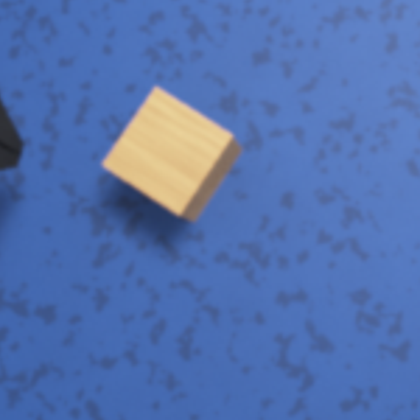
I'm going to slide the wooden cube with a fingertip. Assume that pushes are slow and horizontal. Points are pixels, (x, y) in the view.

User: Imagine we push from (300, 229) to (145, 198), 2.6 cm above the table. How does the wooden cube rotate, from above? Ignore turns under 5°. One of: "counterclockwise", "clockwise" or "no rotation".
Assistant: clockwise
